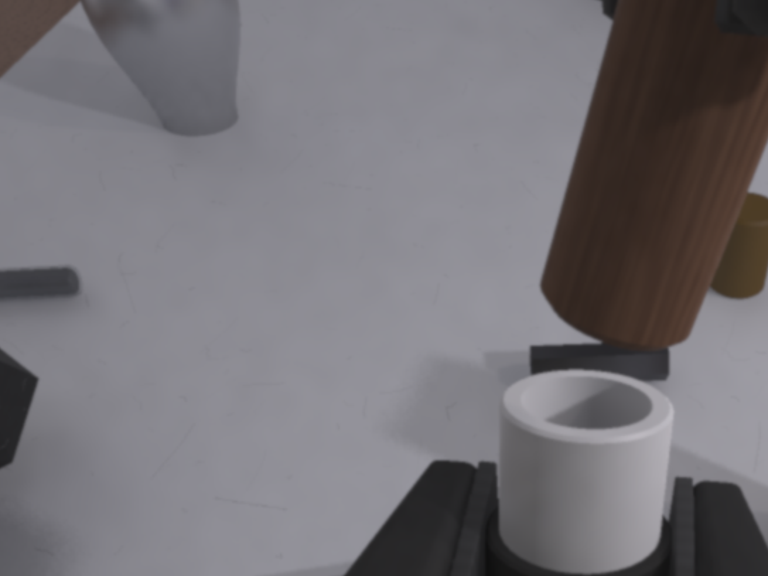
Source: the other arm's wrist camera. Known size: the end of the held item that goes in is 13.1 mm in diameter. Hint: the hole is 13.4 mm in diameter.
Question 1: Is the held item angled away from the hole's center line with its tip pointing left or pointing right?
left
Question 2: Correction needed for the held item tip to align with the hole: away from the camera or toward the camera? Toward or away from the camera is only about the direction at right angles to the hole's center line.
away
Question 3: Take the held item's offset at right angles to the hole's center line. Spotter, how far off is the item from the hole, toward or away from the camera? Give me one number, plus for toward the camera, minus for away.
+9.9 mm
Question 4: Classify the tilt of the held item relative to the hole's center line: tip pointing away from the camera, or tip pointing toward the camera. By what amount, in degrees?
away, 6°
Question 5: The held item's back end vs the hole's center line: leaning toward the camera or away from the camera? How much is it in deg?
toward, 6°
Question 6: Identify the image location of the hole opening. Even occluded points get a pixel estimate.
[587, 401]
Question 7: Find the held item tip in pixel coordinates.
[612, 317]
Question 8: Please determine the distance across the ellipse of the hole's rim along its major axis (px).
132 px
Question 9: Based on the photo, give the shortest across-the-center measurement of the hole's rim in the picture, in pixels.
52 px
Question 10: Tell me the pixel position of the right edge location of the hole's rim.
[652, 405]
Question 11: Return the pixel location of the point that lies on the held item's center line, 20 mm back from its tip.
[698, 64]
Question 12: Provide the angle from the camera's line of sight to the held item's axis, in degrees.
68°
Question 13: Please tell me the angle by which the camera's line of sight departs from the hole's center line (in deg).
67°
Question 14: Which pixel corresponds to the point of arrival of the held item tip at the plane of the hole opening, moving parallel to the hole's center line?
[603, 445]
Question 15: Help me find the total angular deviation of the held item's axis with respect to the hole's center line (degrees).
15°
